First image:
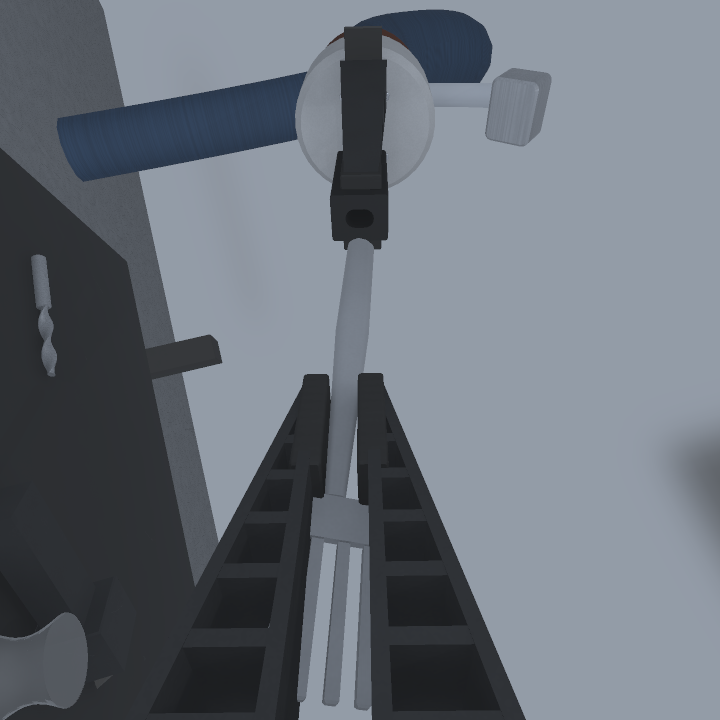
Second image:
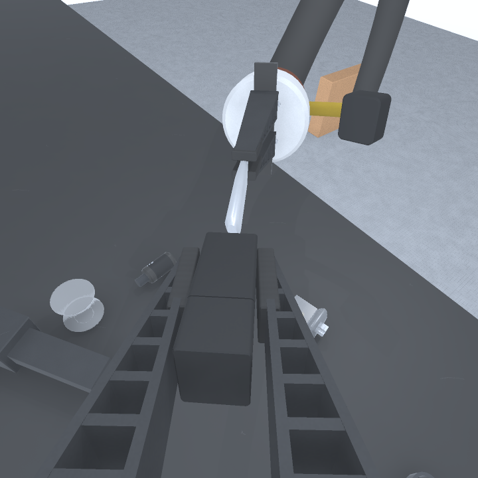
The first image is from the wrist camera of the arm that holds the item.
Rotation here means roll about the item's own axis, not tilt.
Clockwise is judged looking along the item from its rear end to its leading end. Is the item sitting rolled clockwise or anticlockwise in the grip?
clockwise
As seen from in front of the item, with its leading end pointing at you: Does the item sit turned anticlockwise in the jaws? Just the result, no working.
yes
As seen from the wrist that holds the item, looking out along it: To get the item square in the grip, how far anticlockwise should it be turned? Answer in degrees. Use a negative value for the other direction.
14.1
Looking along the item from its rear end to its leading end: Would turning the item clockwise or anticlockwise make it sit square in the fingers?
anticlockwise
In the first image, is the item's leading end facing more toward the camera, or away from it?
away
